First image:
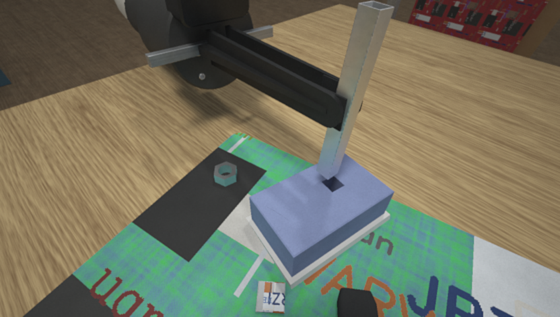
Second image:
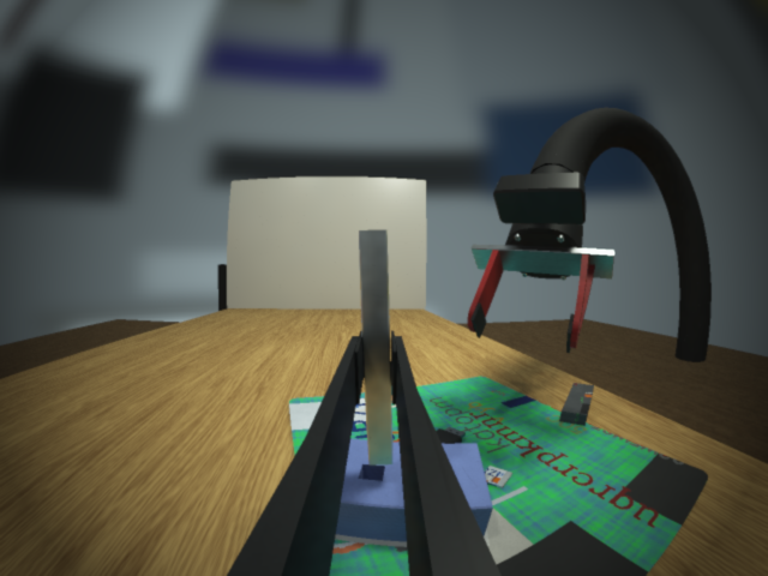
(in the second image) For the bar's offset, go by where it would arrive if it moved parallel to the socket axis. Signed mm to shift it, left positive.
3.9 mm
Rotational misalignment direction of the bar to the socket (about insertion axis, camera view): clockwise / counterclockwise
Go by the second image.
counterclockwise
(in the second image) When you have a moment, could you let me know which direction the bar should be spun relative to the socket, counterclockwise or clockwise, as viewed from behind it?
Clockwise
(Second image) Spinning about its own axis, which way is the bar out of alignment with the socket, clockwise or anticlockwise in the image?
It's out anticlockwise.
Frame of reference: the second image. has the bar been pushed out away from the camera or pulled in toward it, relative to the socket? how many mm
pulled in toward the camera, 3.6 mm
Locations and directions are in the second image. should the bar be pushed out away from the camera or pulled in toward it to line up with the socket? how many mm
pushed out away from the camera, 3.6 mm
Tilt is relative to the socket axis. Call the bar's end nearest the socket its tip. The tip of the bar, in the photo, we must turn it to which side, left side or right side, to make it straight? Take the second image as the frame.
left
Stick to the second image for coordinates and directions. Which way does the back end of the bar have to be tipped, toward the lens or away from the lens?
Toward the lens
